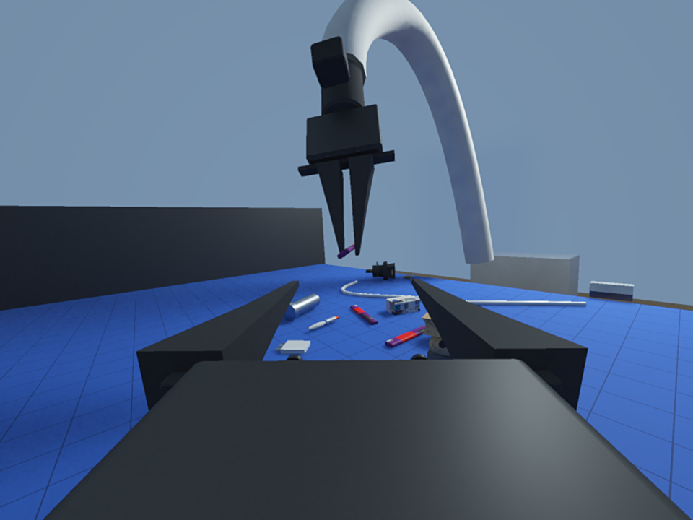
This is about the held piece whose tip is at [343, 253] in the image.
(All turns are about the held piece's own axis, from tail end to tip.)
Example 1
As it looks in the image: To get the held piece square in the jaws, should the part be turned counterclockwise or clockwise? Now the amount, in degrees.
Clockwise, 28.5°
